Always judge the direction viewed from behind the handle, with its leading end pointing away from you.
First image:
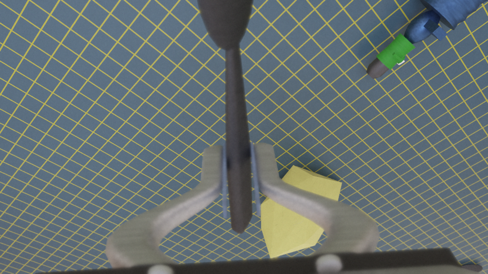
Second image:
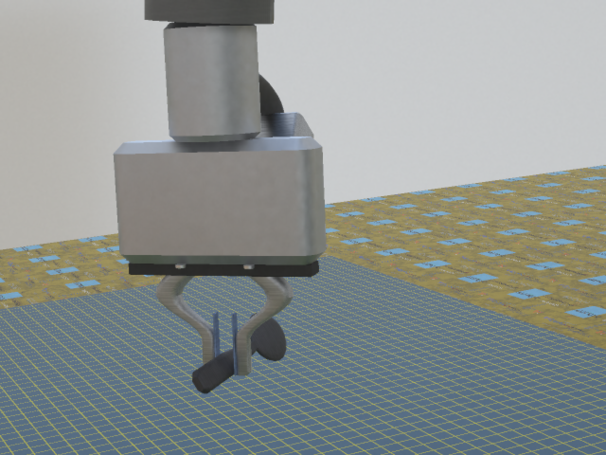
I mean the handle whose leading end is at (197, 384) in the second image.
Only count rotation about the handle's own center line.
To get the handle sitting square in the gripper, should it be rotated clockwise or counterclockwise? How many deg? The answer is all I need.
31 degrees counterclockwise
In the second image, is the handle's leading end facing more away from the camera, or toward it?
toward
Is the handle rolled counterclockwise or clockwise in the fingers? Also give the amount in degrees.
31 degrees clockwise
